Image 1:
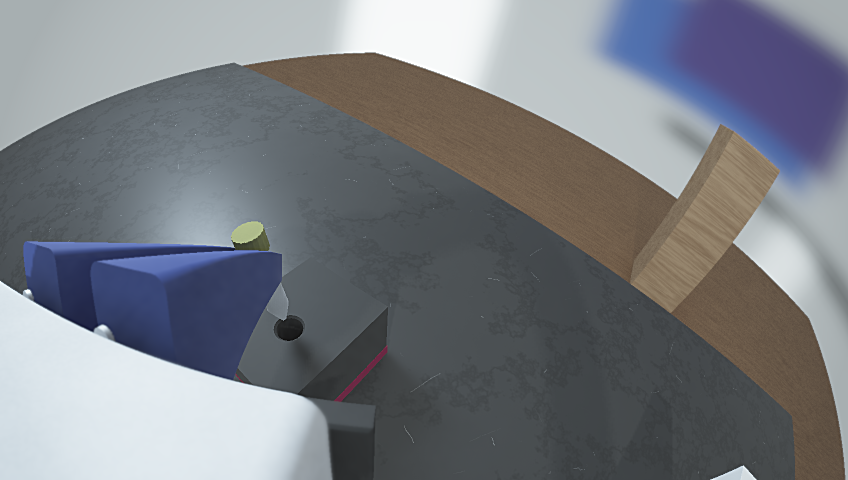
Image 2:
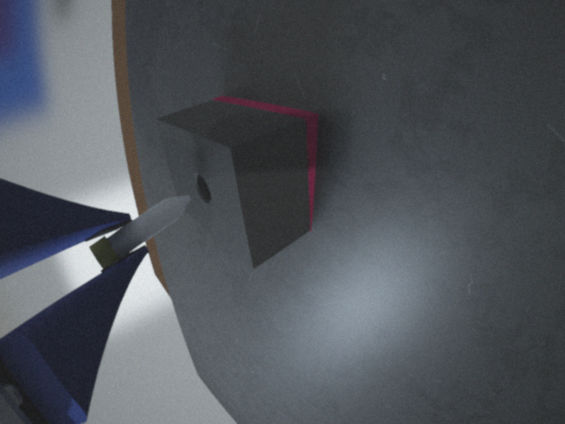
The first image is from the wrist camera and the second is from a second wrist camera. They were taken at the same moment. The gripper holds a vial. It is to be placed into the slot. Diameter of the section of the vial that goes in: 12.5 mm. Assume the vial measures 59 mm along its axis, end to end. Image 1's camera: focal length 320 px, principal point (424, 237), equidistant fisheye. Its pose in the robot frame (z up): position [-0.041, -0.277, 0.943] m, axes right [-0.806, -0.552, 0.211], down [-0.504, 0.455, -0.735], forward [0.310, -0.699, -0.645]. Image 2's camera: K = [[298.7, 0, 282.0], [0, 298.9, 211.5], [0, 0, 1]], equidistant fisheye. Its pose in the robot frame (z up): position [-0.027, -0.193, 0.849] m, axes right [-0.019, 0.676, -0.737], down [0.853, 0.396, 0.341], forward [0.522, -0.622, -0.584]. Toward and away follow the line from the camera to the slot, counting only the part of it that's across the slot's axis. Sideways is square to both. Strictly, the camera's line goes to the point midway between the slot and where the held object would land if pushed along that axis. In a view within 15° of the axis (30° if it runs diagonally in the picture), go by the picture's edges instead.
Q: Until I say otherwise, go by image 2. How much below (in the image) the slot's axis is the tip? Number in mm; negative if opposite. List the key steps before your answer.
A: Tip at (189, 197), slot at (202, 188)
Gap along the axis ≈ 9.0 mm
Pushed straight in, it lands at (203, 190)
Its miss has a component of 2.5 px down in the image
Scale that way ≈ 1.82 px/mm
Offset = 2.5 / 1.82 = 1.4 mm
=> +1.4

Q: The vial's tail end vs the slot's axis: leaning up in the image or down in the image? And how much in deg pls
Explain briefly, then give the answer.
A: Tip at (189, 197)
50 mm back along its center line: (111, 250)
If it were straight, that would be at (106, 241)
The difference has a component of 10.3 px down in the image
At about 2.03 px/mm, that's 10.3 / 2.03 = 5.1 mm
Its tail end leans asin(5.1 / 50) = 6° that way, so its tip points up in the image
=> Down, 6°
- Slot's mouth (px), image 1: (289, 327)
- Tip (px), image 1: (283, 318)
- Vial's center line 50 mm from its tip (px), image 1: (253, 247)
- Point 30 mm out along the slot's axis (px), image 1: (278, 292)
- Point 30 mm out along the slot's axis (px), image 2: (153, 212)
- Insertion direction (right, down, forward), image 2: [0.73, -0.44, 0.52]
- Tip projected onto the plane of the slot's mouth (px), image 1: (287, 327)
